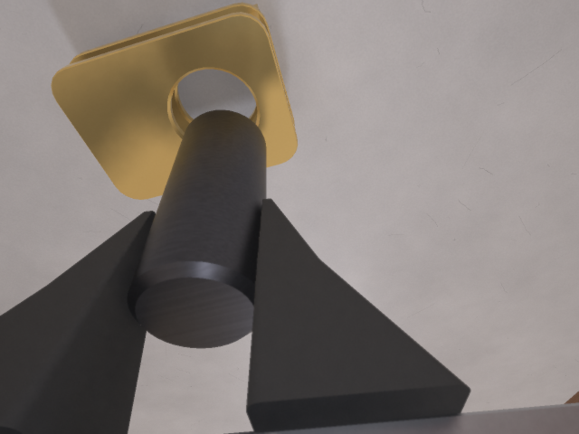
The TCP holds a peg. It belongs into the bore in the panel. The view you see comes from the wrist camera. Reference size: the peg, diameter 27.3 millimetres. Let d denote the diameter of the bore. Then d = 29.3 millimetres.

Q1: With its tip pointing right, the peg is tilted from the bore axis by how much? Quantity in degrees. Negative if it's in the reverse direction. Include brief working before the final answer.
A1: Tip at (225, 145)
50 mm back along its center line: (207, 253)
If it were straight, that would be at (211, 251)
The difference has a component of 4.0 px left
At about 4.38 px/mm, that's 4.0 / 4.38 = 0.9 mm
Its tail end leans asin(0.9 / 50) = 1° that way, so its tip points right
=> 1

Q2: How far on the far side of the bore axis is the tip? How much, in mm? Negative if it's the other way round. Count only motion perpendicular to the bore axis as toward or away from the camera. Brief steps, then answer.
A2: Tip at (225, 145), bore at (214, 113)
Gap along the axis ≈ 9.6 mm
Pushed straight in, it lands at (227, 132)
Its miss has a component of 15.7 px farther from the camera
Scale that way ≈ 2.64 px/mm
Offset = 15.7 / 2.64 = 5.9 mm
=> 5.9

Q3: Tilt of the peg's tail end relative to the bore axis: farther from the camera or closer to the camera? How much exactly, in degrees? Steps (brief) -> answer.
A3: Tip at (225, 145)
50 mm back along its center line: (207, 253)
If it were straight, that would be at (211, 251)
The difference has a component of 1.9 px farther from the camera
At about 3.06 px/mm, that's 1.9 / 3.06 = 0.6 mm
Its tail end leans asin(0.6 / 50) = 1° that way, so its tip points closer to the camera
=> 1° farther

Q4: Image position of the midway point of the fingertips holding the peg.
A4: (211, 216)

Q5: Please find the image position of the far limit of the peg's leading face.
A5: (220, 174)

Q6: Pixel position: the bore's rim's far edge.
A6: (208, 150)

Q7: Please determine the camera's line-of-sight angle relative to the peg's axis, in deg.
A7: 30

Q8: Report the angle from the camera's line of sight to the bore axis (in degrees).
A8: 25

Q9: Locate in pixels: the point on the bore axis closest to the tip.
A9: (211, 126)

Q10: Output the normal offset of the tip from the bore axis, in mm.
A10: 8.0
